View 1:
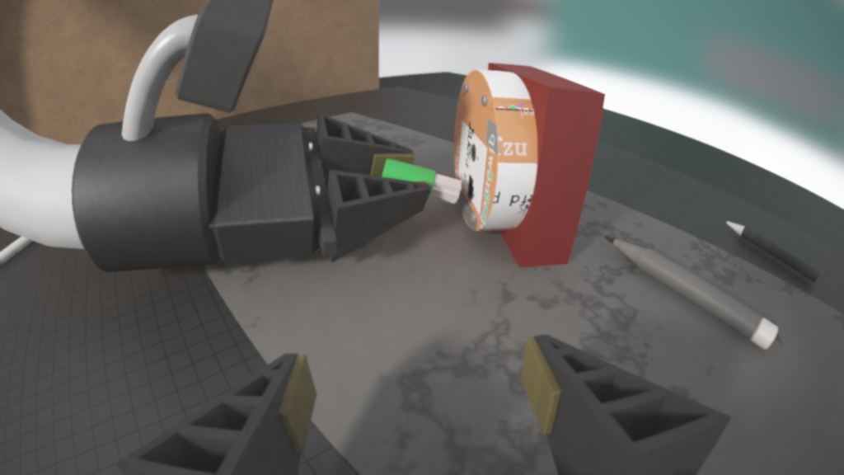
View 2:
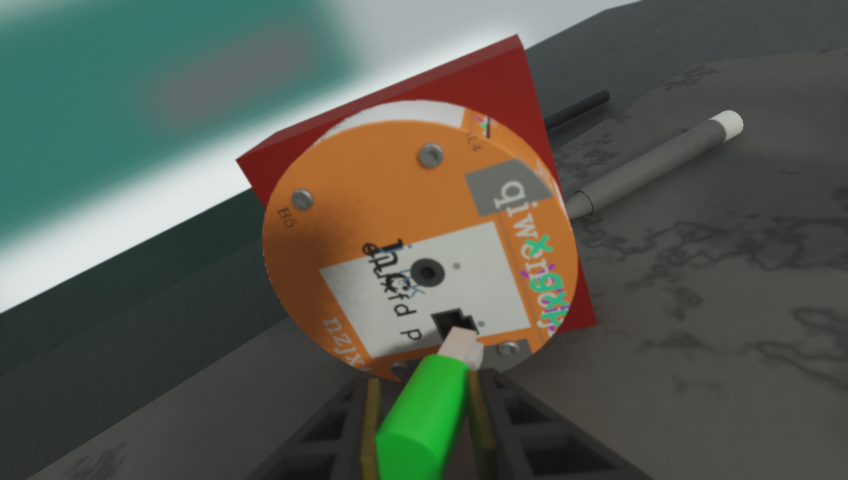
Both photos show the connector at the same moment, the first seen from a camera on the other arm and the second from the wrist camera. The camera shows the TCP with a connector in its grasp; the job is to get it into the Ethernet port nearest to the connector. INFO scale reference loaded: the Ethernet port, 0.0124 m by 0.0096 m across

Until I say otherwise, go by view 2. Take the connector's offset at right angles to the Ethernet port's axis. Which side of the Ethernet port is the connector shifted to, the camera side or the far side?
The camera side, 1.1 mm.

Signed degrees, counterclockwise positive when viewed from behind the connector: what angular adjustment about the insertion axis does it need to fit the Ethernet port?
+20

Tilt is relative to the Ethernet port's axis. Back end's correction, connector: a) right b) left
a

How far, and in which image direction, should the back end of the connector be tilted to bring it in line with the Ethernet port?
14° to the right

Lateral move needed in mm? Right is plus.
-3.5 mm

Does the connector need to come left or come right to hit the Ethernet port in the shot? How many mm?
Left, 3.5 mm

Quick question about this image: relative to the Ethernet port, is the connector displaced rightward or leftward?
It's displaced rightward.

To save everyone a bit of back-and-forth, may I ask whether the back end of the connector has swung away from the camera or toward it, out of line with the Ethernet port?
Toward

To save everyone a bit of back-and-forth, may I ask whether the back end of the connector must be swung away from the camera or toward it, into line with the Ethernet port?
Away

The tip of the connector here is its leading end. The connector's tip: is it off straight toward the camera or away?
Away, by 9°.
